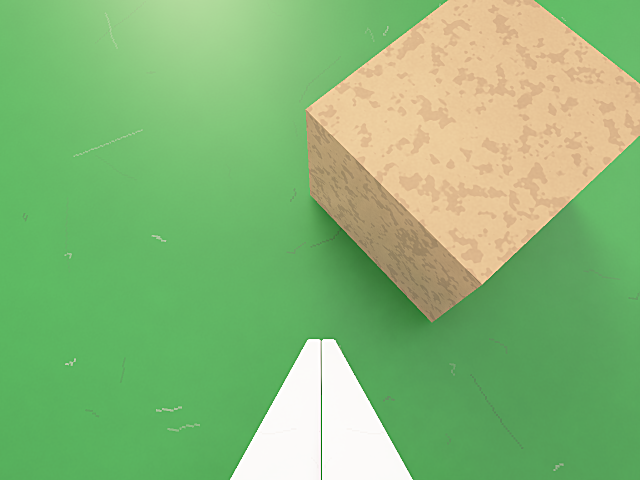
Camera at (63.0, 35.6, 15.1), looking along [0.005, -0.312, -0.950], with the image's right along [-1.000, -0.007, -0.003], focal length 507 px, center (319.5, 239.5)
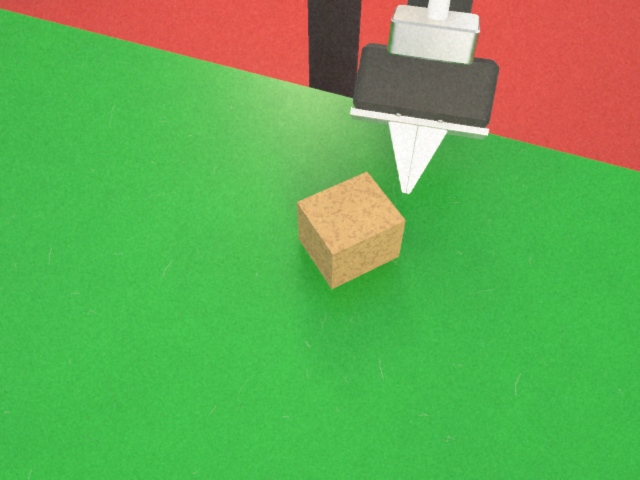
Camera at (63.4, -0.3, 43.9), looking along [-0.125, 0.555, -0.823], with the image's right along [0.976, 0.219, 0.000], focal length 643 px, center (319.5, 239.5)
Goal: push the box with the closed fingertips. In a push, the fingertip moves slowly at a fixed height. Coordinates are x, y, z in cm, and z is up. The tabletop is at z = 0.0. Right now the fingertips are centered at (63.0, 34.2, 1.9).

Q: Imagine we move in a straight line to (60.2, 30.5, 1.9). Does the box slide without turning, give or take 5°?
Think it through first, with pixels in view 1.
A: The push goes from (321, 350) to (422, 214).
In view 1, it goes mostly up.
The center of mass is at (459, 158). Projected to the push's height, it's at (454, 167).
The push's line passes through the center of mass.
Pushing up, through the center of mass, slides it with almost no turn.
Answer: Yes.

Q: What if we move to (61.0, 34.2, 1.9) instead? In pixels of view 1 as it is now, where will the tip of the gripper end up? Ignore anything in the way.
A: (397, 350)
